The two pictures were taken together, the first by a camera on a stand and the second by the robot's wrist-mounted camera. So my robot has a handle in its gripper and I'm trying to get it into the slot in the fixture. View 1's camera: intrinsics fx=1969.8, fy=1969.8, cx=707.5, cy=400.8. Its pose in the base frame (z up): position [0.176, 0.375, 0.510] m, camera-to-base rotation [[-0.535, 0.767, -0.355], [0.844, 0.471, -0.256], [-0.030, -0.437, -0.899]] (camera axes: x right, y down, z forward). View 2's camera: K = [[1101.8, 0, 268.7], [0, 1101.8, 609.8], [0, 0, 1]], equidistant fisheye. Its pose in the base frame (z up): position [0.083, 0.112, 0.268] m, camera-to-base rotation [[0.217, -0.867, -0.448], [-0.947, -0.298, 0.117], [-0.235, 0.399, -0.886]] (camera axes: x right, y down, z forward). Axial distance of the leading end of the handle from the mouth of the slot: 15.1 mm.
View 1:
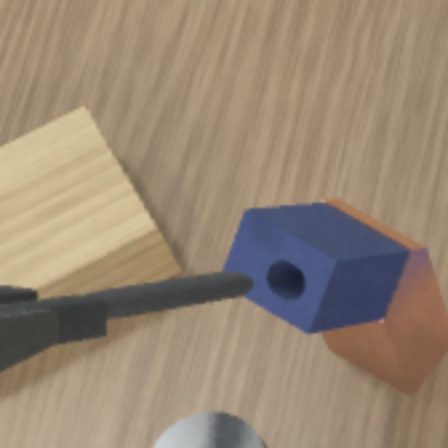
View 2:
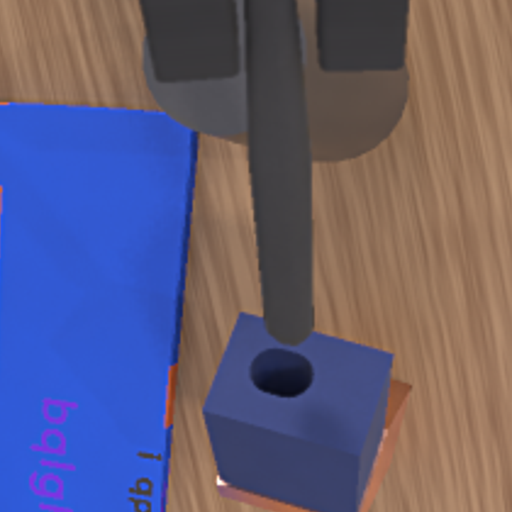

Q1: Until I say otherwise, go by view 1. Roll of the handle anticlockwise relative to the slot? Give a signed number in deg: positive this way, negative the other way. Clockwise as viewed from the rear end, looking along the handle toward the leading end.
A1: +6

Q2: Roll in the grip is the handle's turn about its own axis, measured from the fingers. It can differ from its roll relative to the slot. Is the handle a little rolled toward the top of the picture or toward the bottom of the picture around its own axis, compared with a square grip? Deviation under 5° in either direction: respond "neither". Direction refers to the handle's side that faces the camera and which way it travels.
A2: Down

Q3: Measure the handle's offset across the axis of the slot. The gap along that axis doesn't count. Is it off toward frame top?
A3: Yes

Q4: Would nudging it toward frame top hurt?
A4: Yes

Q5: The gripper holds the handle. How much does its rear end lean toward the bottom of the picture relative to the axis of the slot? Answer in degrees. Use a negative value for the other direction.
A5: +1

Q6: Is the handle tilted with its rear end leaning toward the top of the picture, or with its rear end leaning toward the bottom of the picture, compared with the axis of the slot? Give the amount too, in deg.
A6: Down, 1°

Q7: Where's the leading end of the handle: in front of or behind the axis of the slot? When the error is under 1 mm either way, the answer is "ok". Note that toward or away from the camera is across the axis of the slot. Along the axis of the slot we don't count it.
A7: Behind

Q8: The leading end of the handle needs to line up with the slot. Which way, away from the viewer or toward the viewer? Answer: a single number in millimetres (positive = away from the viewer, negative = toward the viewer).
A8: -2

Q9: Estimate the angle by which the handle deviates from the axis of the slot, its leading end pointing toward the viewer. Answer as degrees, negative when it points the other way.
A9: 0
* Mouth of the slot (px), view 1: (286, 280)
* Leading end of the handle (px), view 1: (245, 281)
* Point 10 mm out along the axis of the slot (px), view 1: (263, 283)
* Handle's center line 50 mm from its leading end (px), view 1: (114, 303)
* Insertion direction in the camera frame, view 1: [0.36, -0.14, 0.92]
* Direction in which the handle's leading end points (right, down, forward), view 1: [0.36, -0.15, 0.92]
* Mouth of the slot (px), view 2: (281, 372)
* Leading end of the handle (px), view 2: (289, 336)
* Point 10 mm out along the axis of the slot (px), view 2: (279, 347)
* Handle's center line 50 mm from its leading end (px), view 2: (279, 149)
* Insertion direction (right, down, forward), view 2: [0.05, 0.23, 0.97]
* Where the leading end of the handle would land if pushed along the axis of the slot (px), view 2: (292, 375)
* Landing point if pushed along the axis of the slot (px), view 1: (279, 276)
